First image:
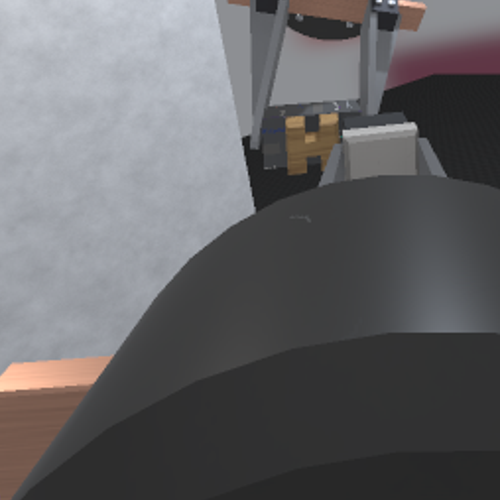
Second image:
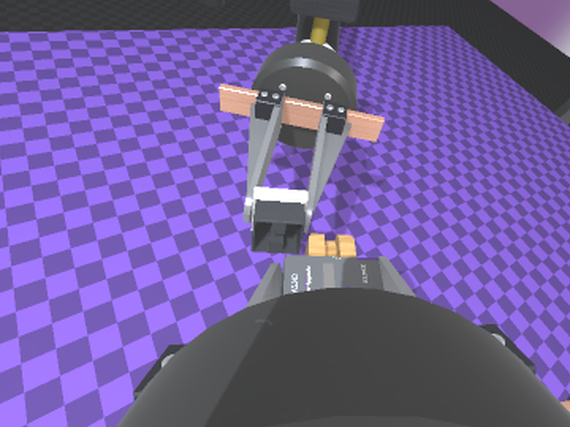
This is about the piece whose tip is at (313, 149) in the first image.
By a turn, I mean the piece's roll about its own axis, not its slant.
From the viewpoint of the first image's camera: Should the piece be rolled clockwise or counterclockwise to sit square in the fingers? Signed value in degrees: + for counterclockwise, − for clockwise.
-11.2
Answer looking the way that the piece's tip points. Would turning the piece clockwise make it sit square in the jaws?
no
